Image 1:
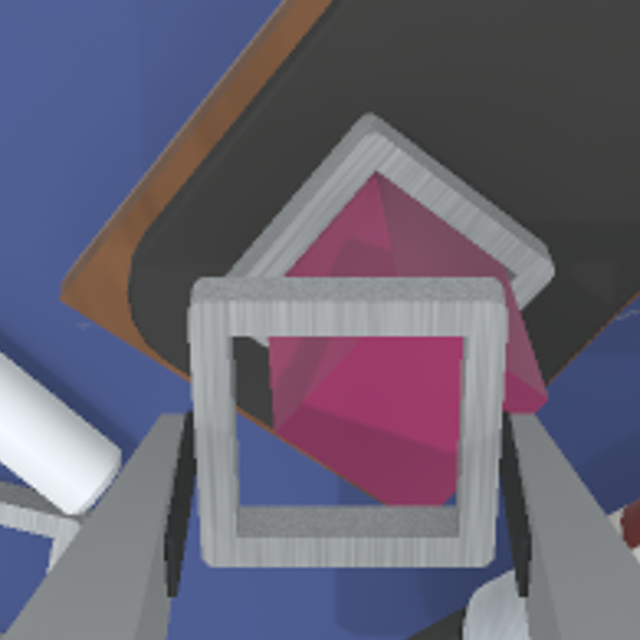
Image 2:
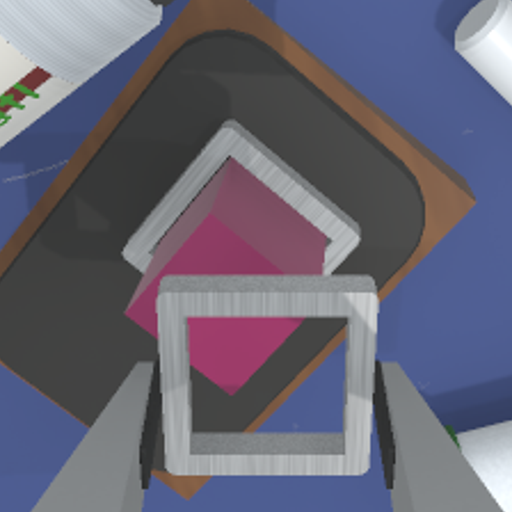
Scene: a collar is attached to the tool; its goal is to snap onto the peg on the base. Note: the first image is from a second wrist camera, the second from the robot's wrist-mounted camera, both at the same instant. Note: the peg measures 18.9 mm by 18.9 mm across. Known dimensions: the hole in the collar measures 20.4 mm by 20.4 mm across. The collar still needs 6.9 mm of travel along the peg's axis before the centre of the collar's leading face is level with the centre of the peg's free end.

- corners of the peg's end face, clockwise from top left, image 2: (209, 212), (320, 302), (232, 396), (124, 313)

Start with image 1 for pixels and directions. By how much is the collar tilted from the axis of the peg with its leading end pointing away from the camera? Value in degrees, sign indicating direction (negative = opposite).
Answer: 5

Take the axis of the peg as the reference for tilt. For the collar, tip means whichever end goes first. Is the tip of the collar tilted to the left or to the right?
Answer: The tip is tilted to the right.

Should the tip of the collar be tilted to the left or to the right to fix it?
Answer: The tip should be tilted to the left.
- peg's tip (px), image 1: (412, 416)
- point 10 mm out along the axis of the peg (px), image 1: (424, 476)

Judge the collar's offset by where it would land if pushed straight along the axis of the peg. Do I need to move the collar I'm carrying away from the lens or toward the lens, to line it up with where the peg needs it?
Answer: I need to move it away from the lens.

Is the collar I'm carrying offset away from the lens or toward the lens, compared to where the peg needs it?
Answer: It's offset toward the lens.
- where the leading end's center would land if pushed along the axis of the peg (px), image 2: (271, 346)
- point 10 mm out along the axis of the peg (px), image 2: (212, 338)
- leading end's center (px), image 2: (267, 367)
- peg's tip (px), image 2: (221, 308)
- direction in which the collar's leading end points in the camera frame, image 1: [0.00, -0.52, 0.86]

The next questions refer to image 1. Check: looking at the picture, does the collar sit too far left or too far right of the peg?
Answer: Too far left

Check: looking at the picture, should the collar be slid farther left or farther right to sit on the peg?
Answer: Farther right
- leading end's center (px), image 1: (347, 411)
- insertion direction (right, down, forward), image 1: [-0.08, -0.57, 0.82]
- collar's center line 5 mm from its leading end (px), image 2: (267, 387)
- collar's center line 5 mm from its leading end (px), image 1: (347, 439)
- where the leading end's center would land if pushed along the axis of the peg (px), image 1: (342, 371)
